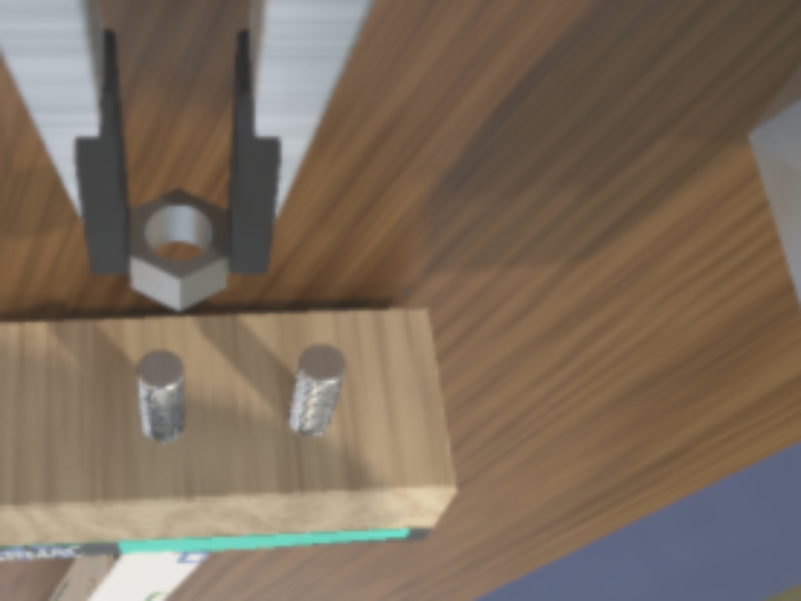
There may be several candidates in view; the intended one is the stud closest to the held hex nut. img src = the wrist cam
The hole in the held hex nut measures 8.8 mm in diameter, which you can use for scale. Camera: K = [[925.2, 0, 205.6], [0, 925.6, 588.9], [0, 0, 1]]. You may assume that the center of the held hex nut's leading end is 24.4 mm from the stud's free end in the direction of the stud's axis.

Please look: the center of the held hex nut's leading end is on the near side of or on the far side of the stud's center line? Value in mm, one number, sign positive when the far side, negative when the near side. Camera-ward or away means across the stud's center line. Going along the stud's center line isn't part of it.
0.9
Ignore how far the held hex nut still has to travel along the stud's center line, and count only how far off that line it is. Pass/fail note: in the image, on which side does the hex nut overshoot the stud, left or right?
Right
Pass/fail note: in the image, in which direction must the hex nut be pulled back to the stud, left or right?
Left
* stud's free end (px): x=160, y=369
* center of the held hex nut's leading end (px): x=178, y=266
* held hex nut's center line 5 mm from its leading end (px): x=179, y=241
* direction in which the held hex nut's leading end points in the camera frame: [-0.03, 0.33, 0.94]
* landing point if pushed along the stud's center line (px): x=179, y=364
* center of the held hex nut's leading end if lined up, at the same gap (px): x=156, y=272
